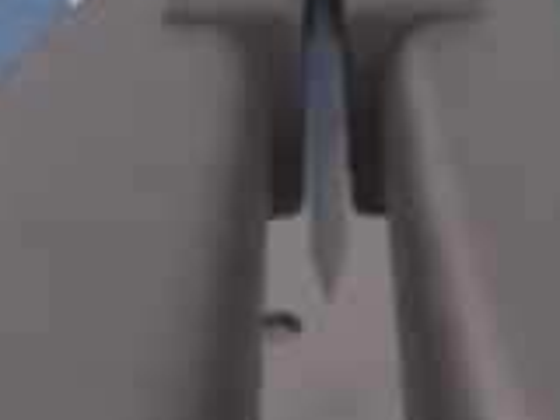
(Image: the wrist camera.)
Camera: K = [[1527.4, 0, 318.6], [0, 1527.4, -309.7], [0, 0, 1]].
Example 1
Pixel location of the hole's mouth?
(277, 327)

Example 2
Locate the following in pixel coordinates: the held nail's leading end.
(329, 301)

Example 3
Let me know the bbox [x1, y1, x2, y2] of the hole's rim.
[252, 311, 302, 343]

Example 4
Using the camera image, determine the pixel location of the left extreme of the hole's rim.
(252, 328)

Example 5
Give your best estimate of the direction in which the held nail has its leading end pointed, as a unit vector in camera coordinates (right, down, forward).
[0.02, 0.97, 0.23]

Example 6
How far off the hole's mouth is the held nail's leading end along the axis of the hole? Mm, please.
4 mm

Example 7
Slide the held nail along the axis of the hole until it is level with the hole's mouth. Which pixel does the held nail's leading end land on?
(330, 341)

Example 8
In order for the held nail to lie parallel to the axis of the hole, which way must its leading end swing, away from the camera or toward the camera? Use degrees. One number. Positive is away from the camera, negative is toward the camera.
0

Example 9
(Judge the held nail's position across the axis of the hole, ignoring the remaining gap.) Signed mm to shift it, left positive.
4 mm

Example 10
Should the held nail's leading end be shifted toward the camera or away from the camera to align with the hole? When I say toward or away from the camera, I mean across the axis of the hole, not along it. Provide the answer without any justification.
away

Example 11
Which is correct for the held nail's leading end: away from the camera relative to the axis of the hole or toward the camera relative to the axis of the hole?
toward
